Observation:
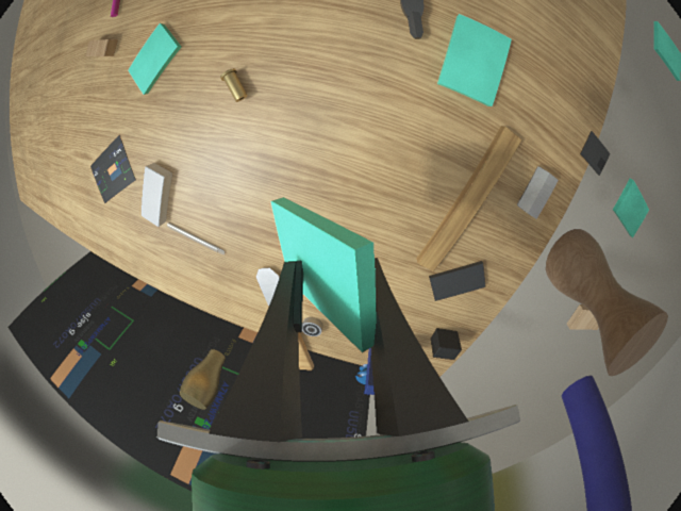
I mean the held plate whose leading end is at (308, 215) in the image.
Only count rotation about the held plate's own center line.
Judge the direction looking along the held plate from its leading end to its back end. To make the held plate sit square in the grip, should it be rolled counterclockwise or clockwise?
Clockwise
